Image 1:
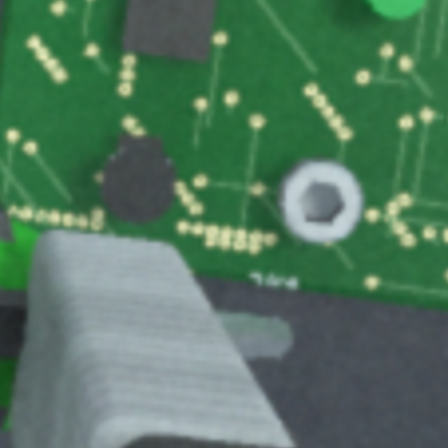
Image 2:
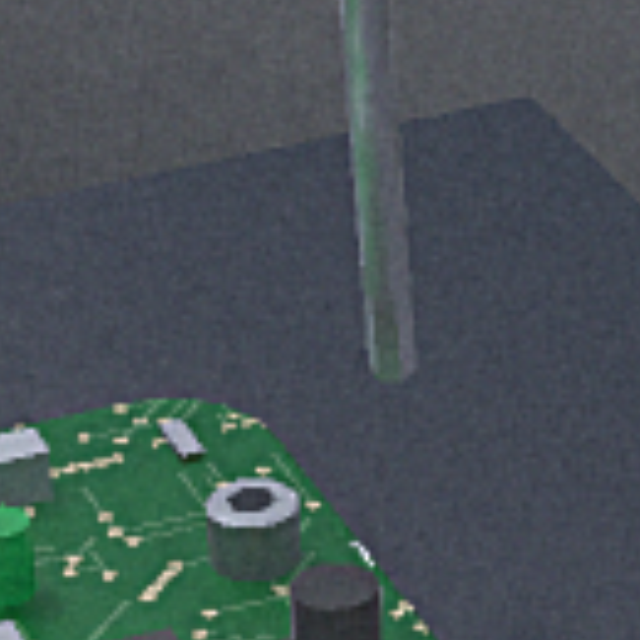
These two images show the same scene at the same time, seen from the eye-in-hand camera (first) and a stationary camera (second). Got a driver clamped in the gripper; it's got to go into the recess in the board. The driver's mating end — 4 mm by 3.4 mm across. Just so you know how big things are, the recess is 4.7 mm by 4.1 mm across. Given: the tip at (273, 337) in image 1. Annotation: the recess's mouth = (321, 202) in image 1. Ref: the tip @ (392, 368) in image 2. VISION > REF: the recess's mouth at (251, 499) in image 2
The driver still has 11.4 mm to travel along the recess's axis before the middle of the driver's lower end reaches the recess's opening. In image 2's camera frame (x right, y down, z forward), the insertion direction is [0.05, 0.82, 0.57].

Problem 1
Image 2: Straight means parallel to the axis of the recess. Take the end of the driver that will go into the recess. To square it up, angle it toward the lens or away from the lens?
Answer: Toward the lens

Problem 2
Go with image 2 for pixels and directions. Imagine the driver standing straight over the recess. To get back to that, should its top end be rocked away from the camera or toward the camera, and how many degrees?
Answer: Away from the camera, 18 degrees.

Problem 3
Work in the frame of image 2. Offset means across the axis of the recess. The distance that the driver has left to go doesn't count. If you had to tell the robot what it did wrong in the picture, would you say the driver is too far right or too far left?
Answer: I'd say it's too far right.

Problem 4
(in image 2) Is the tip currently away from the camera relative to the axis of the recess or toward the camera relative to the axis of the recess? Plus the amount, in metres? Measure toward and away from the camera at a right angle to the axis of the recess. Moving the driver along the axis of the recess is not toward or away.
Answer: away, 0.0008 m

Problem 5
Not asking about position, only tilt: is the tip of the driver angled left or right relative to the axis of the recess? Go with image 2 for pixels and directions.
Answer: right

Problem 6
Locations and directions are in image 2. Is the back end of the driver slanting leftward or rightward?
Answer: It slants leftward.

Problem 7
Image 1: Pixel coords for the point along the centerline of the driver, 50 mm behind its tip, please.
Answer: (123, 330)

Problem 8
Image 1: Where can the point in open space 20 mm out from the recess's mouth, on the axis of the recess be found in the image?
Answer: (335, 227)

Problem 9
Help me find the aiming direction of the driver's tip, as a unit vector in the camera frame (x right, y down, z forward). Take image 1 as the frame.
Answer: [0.38, 0.08, 0.92]

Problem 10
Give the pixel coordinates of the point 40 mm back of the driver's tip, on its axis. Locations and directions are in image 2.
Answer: (364, 5)

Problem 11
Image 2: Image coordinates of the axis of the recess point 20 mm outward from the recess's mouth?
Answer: (239, 288)

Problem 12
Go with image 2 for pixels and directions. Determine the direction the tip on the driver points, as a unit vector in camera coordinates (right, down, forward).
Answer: [0.08, 0.60, 0.80]

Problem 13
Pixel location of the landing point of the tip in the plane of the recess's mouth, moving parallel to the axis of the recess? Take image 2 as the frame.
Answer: (397, 487)

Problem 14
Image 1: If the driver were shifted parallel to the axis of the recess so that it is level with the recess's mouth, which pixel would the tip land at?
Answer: (268, 318)
